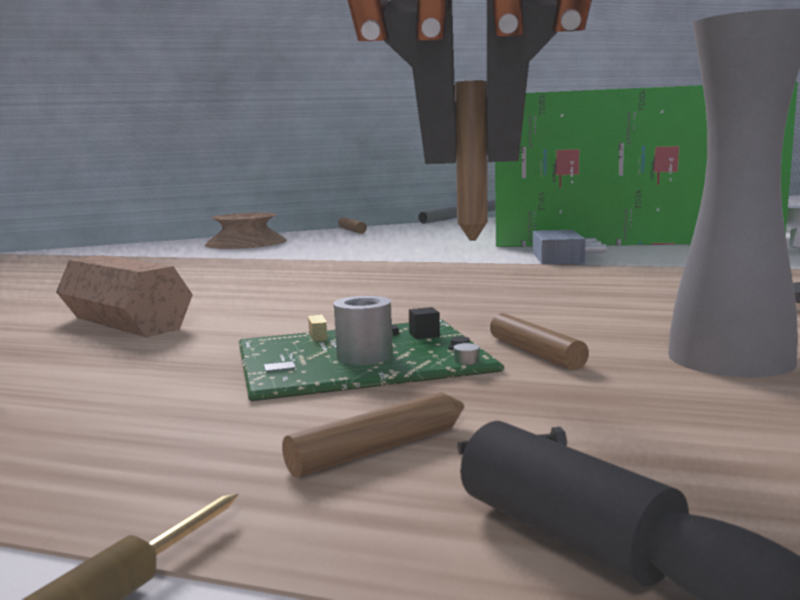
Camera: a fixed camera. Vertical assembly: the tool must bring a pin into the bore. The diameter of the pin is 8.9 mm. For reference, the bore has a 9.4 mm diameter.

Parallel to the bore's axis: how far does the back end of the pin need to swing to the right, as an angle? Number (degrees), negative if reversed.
0.0
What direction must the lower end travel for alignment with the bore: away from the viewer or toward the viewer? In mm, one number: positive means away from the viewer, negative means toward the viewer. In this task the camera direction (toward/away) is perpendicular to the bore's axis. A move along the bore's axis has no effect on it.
-2
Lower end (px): [472, 240]
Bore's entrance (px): [362, 301]
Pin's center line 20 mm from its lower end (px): [471, 171]
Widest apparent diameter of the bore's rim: 31 px
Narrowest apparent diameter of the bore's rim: 7 px
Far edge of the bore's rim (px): [363, 298]
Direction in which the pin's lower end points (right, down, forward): [0.03, 0.98, 0.22]
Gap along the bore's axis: 17 mm
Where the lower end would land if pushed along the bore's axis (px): [473, 297]
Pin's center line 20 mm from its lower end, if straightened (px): [471, 171]
